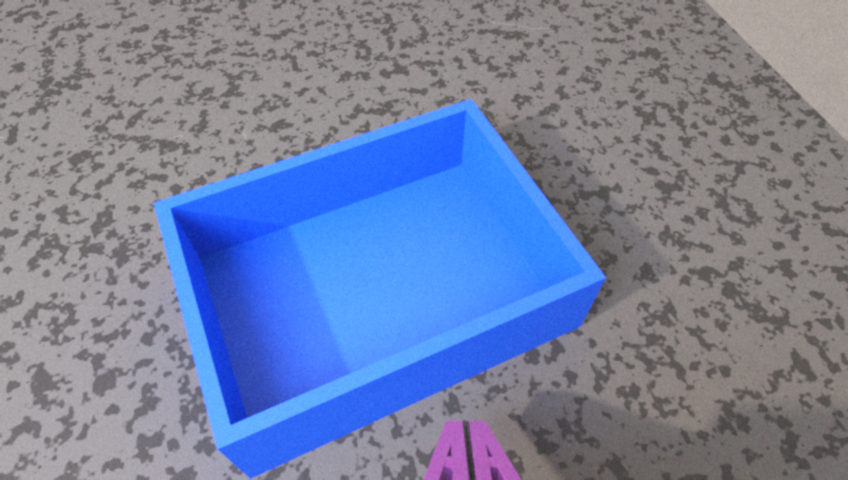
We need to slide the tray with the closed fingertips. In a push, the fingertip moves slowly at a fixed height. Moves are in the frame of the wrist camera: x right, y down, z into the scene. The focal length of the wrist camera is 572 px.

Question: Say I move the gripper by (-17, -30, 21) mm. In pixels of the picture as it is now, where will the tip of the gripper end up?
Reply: (397, 299)

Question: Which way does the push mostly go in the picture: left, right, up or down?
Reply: up

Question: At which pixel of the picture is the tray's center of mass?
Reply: (374, 274)

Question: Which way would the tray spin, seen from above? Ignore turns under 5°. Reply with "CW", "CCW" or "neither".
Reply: neither

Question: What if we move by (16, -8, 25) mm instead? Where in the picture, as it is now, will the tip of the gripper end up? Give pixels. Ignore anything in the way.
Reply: (513, 378)

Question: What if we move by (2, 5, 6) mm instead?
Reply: (471, 446)

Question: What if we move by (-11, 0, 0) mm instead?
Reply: (419, 435)

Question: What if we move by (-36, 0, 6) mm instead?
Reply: (317, 427)

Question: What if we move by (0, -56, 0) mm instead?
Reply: (465, 201)

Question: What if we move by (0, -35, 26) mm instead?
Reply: (458, 280)
